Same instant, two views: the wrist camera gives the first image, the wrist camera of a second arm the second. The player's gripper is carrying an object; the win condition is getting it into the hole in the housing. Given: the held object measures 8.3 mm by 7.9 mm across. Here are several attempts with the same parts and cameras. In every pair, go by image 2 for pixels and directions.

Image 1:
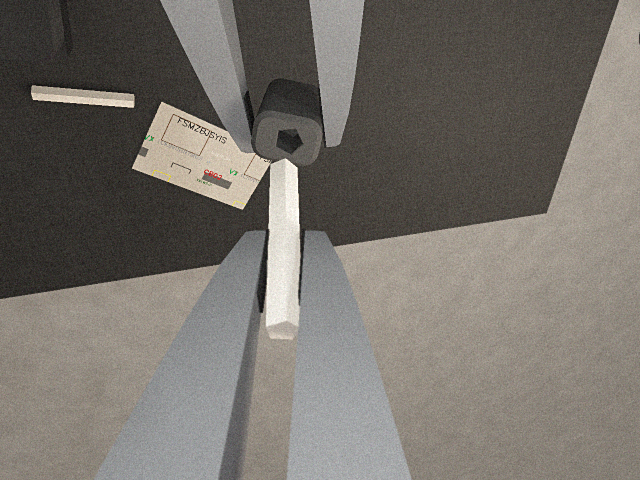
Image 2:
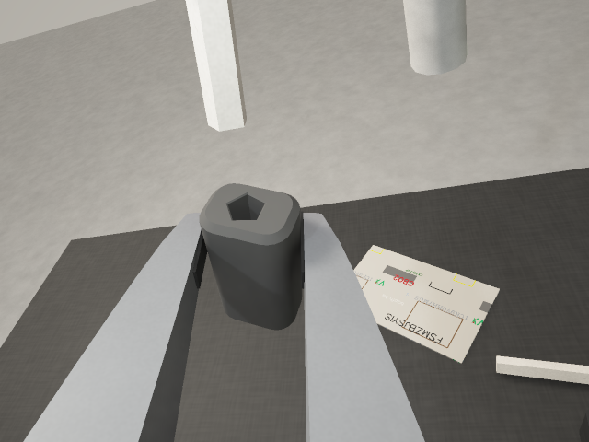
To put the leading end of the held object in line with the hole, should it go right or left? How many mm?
0.9 mm right
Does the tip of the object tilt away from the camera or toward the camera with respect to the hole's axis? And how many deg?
15° toward
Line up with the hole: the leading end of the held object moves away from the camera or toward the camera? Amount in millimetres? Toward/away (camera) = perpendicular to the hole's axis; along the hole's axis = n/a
1.5 mm away
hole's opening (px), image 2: (245, 207)

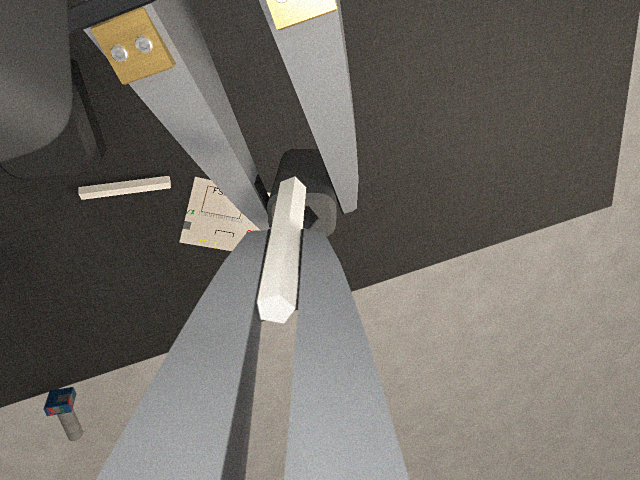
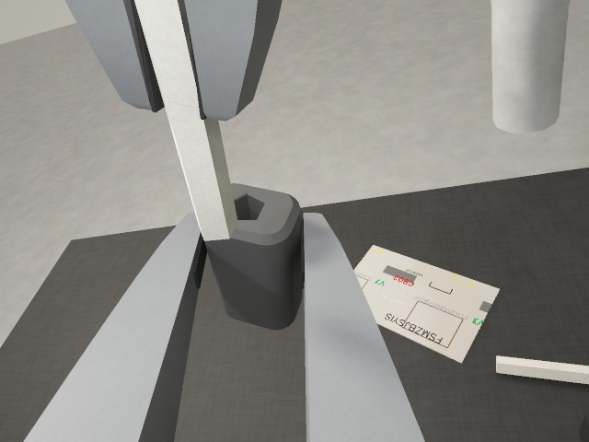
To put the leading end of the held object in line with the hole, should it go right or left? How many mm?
7.1 mm right
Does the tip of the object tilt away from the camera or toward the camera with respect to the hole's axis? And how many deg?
2° toward
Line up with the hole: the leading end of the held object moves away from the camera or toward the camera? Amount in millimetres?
16.2 mm away
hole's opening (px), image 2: (245, 207)

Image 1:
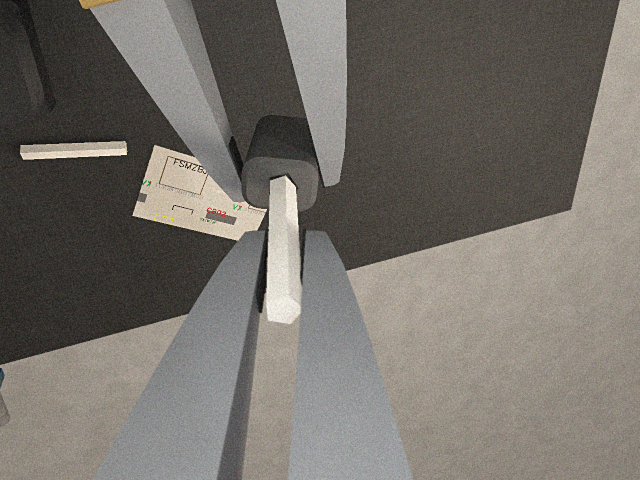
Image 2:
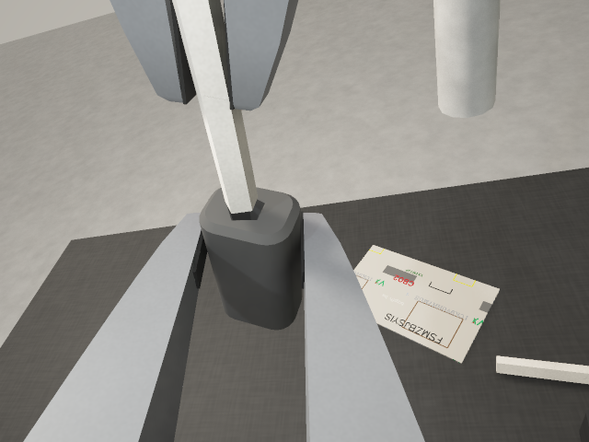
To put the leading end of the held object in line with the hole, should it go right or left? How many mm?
0.9 mm right
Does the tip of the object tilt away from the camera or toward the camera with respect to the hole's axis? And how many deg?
3° toward
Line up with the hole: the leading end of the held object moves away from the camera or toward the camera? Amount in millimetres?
1.3 mm away
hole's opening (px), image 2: (245, 207)

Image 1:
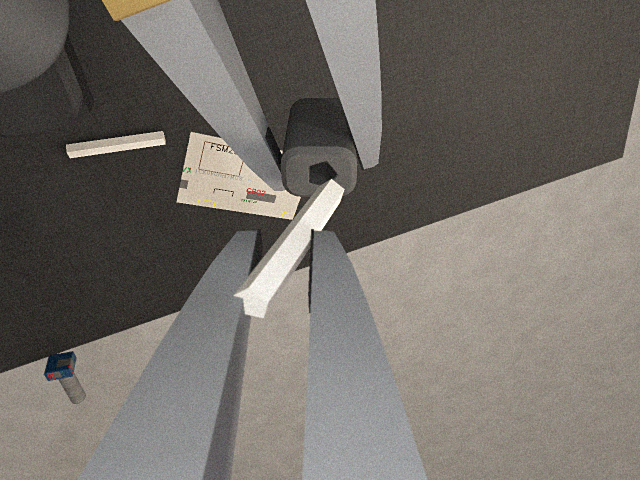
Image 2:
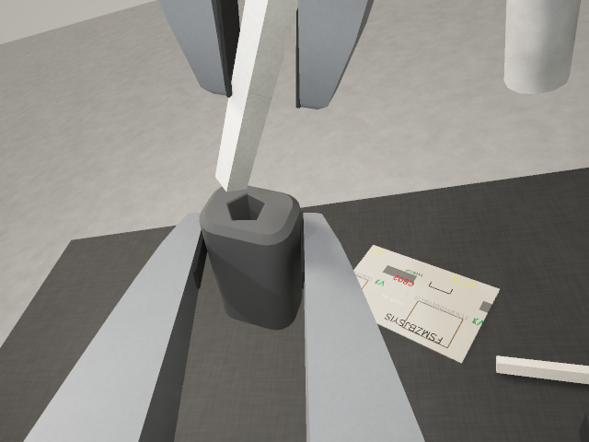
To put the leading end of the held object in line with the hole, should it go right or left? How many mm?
2.1 mm right
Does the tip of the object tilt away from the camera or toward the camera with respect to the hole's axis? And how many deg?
13° away
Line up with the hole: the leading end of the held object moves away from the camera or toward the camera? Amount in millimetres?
3.2 mm toward
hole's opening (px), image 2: (245, 207)

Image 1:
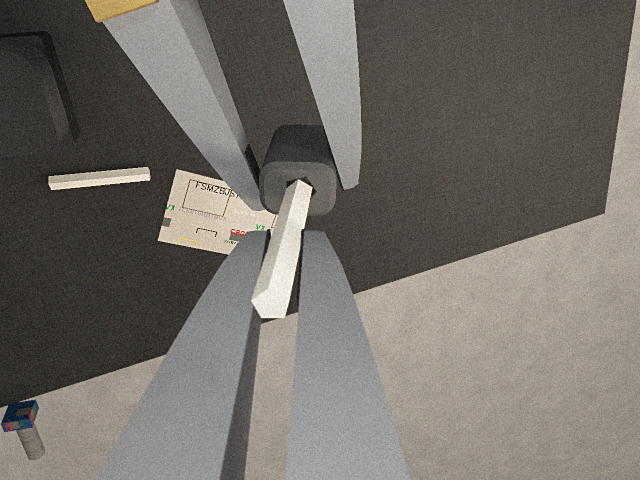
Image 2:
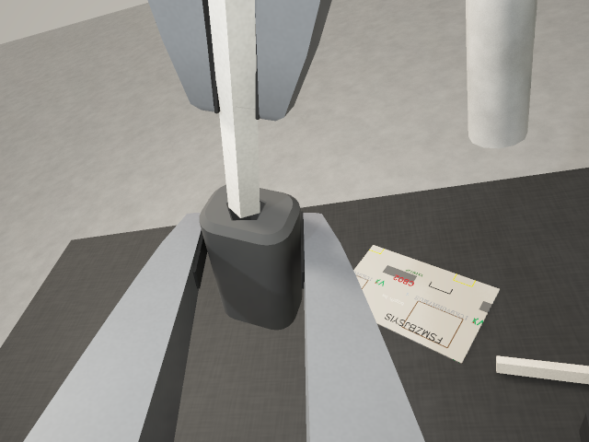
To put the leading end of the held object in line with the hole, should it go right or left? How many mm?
0.0 mm
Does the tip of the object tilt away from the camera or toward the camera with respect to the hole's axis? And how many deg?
0°
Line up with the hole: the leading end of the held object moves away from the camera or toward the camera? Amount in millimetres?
0.0 mm
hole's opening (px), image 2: (245, 207)

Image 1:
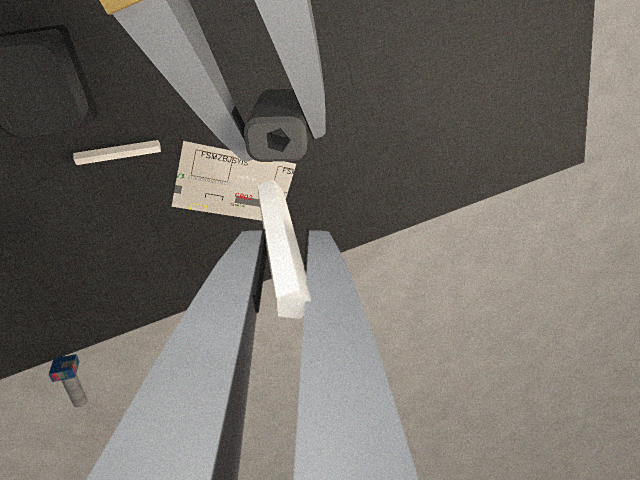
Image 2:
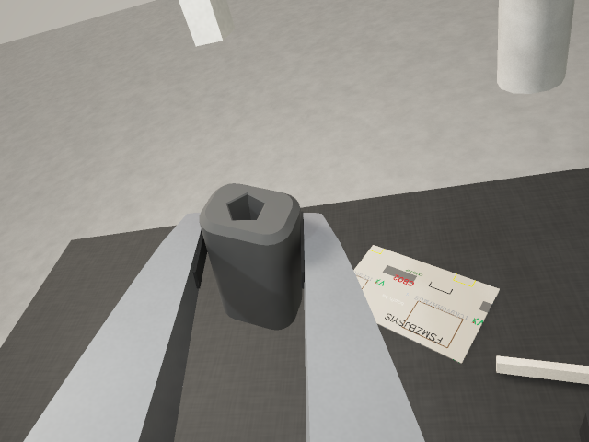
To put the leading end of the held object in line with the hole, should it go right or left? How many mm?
1.2 mm right
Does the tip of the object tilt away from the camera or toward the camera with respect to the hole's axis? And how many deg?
6° toward
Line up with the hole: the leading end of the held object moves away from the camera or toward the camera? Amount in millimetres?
1.3 mm toward
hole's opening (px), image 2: (245, 207)
